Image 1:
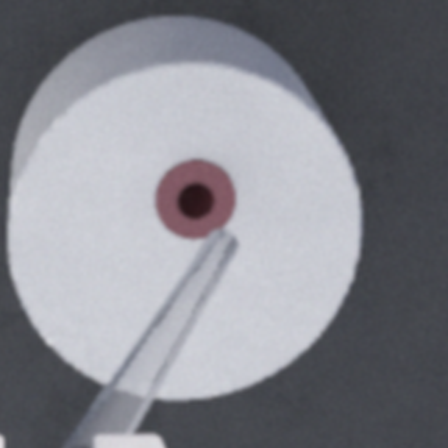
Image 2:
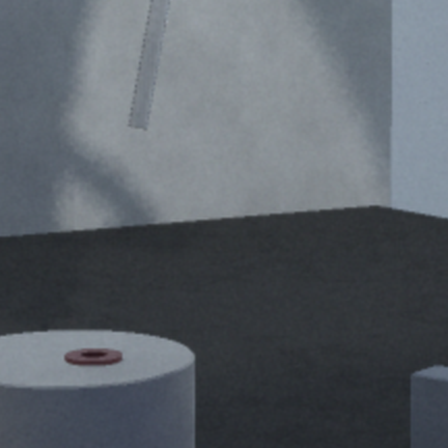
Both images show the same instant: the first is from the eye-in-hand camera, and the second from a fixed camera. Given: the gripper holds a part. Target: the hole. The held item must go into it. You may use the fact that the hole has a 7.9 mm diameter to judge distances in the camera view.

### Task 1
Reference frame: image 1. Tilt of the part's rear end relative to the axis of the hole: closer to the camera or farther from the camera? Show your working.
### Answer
Tip at (221, 245)
50 mm back along its center line: (166, 333)
If it were straight, that would be at (260, 373)
The difference has a component of 59.2 px closer to the camera
At about 6.94 px/mm, that's 59.2 / 6.94 = 8.5 mm
Its rear end leans asin(8.5 / 50) = 10° that way, so its tip points farther from the camera
Answer: closer
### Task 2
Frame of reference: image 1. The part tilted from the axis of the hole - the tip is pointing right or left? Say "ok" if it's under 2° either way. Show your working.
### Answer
Tip at (221, 245)
50 mm back along its center line: (166, 333)
If it were straight, that would be at (260, 373)
The difference has a component of 78.5 px left
At about 7.66 px/mm, that's 78.5 / 7.66 = 10.2 mm
Its rear end leans asin(10.2 / 50) = 12° that way, so its tip points right
Answer: right
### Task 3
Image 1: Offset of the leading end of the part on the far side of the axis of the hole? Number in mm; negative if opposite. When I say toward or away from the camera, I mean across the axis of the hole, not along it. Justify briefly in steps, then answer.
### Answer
Image 1: tip at (221, 245), hole at (195, 201)
Image 2: tip at (137, 127), hole at (93, 354)
Let g be the gap along the axis, d the offset away from image 1's camera, and s the offset to the right in image 1
s ≈ 2.2 mm
In image 1 it looks 8.0 mm out along the axis: 0.32 g + 0.95 d - 0.01 s = 8.0
In image 2 it looks 62.9 mm out along the axis: 0.98 g + 0.03 d - 0.22 s = 62.9
Solving: g = 65.1 mm, d = -13.5 mm
Answer: -13.5
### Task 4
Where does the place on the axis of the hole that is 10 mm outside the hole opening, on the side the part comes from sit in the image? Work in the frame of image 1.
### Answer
(200, 216)
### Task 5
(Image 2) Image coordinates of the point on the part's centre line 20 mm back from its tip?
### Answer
(150, 57)
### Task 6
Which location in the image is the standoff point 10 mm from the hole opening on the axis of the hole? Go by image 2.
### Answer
(93, 320)
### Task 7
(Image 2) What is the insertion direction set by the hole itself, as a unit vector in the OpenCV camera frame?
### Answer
[0.01, 0.99, 0.12]
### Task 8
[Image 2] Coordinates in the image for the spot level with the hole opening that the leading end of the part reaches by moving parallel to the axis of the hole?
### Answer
(140, 356)
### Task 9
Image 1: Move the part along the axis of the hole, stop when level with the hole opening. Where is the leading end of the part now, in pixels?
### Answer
(188, 135)
